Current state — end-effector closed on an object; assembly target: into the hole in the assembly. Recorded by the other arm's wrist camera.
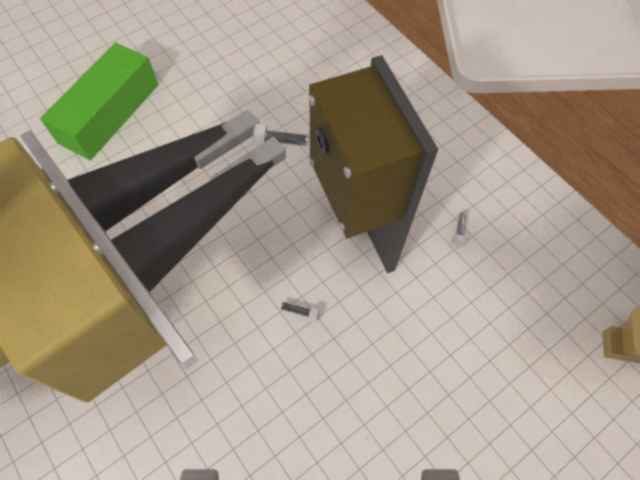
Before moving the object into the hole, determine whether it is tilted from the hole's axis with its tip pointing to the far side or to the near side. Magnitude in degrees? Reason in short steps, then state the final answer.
If it were straight, the object would be seen about 78° from end-on
It's seen about 95° from end-on
Its back end leans 95 - 78 = 17° to the far side, so its tip points to the near side
Answer: 17 degrees to the near side
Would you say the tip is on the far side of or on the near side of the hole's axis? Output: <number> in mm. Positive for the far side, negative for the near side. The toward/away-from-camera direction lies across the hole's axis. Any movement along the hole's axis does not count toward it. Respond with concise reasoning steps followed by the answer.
Tip at [307, 140], hole at [319, 141]
Gap along the axis ≈ 9.1 mm
Pushed straight in, it lands at [325, 134]
Its miss has a component of 7.8 px to the near side
Scale that way ≈ 0.49 px/mm
Offset = 7.8 / 0.49 = 15.9 mm
Answer: -15.9
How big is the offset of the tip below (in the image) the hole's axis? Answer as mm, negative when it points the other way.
-2.4
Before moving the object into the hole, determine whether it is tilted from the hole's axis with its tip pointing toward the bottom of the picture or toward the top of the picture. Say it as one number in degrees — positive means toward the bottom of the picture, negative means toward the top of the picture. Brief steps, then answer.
Tip at [307, 140]
20 mm back along its center line: [265, 135]
If it were straight, that would be at [267, 153]
The difference has a component of 17.4 px toward the top of the picture
At about 2.19 px/mm, that's 17.4 / 2.19 = 7.9 mm
Its back end leans asin(7.9 / 20) = 23° that way, so its tip points toward the bottom of the picture
Answer: +23
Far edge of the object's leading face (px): [308, 141]
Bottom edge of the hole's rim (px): [321, 149]
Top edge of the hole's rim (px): [317, 134]
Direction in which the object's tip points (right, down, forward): [0.99, 0.12, -0.04]
